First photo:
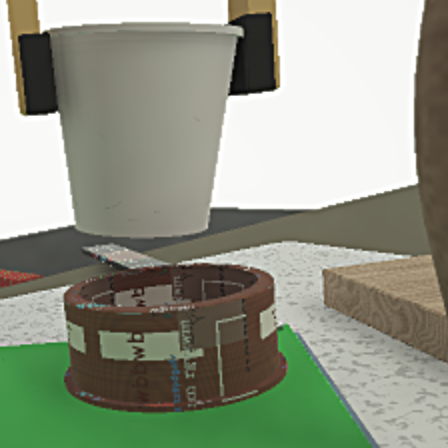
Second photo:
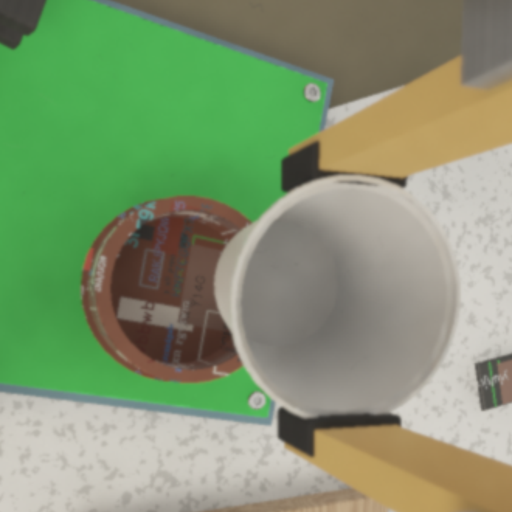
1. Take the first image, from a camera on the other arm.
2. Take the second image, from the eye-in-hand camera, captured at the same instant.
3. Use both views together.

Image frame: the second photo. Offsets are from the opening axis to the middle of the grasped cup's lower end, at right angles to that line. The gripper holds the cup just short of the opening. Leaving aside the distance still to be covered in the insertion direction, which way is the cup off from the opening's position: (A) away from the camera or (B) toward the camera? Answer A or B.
A
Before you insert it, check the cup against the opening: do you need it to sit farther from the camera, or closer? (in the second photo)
Closer
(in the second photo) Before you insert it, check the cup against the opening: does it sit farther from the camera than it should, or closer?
Farther
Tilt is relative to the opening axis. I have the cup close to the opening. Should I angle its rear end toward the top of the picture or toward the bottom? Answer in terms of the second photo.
Top
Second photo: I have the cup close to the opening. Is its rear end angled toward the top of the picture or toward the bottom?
Bottom
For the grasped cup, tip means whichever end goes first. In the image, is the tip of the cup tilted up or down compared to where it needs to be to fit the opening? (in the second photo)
up
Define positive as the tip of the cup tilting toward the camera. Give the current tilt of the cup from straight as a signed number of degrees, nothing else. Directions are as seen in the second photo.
-2
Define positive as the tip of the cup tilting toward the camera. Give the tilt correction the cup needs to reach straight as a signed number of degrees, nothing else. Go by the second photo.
2
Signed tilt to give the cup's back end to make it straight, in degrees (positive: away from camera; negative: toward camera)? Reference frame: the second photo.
+2°
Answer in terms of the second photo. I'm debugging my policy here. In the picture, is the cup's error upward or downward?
Upward
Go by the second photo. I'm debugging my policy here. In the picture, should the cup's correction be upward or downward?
Downward
